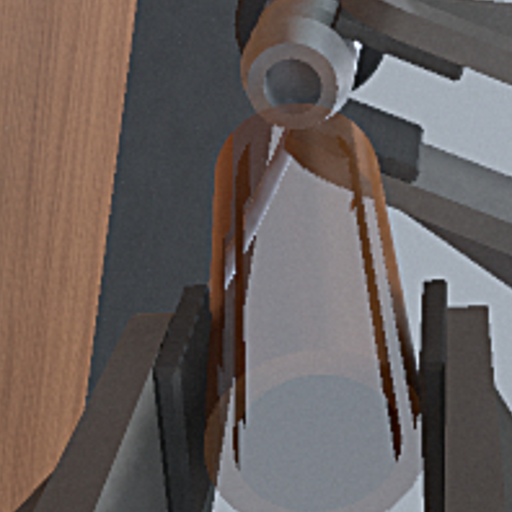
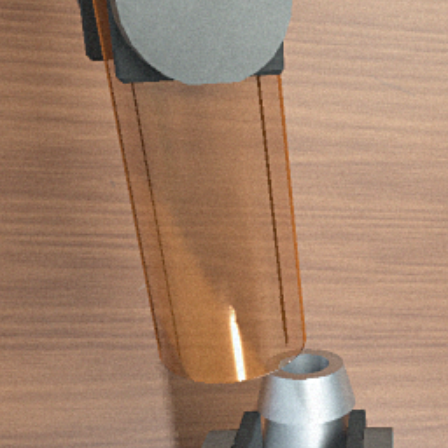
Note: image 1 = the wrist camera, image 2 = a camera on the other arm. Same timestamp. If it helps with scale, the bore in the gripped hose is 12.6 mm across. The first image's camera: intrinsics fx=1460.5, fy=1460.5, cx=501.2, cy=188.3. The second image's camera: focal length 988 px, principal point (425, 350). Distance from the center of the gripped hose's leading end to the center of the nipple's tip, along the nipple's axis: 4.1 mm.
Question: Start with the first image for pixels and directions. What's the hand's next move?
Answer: Swing the gripped hose's rear end 8.3° to the left, pivoting on its leading end. Move the gripped hose 3.2 mm to the left and 7.9 mm toward the viewer. Then push it straight on.
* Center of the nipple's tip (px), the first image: (292, 86)
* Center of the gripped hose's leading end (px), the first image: (297, 177)
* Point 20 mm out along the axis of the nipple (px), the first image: (270, 153)
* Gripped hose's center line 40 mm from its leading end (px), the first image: (314, 392)
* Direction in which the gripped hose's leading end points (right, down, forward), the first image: [-0.16, -0.44, 0.89]
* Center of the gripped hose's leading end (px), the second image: (233, 345)
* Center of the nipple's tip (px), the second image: (304, 363)
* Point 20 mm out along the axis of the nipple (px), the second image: (295, 203)
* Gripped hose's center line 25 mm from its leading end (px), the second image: (204, 138)
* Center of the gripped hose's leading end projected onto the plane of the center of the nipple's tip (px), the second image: (236, 377)
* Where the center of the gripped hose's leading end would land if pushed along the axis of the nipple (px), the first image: (301, 163)
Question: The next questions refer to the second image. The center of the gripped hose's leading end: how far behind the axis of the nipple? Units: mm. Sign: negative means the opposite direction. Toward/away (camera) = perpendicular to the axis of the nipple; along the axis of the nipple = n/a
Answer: -2.6
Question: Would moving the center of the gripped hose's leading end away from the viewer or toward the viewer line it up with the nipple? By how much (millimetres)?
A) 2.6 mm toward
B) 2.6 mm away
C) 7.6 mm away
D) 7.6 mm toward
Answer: B
